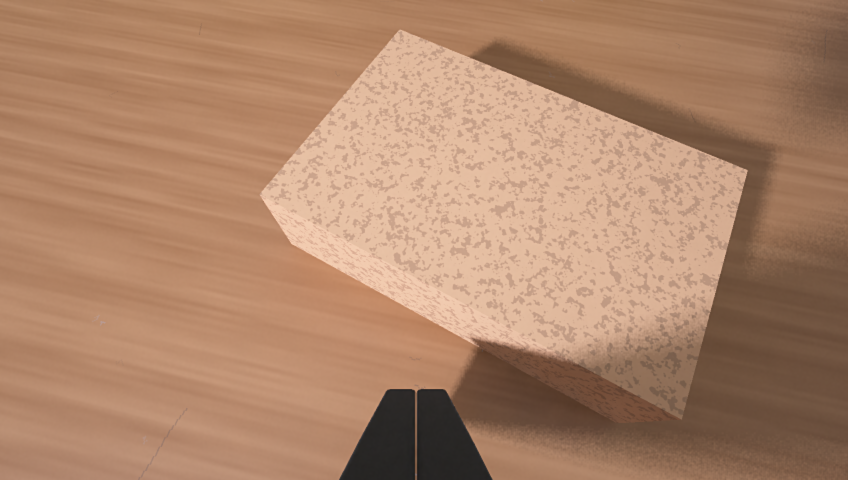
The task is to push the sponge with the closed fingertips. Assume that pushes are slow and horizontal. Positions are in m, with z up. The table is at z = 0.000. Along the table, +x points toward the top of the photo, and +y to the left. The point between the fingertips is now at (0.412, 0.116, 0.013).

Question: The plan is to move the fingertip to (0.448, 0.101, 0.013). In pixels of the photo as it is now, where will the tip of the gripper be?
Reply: (477, 263)

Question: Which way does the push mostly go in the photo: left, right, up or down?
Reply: up

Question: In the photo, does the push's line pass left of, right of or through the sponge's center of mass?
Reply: Through it

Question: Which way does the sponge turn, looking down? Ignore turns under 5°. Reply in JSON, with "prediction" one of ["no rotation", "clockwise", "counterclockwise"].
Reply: {"prediction": "no rotation"}

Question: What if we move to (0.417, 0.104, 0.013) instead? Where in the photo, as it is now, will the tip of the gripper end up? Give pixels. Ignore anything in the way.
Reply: (474, 397)

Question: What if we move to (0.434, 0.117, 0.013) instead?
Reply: (411, 318)
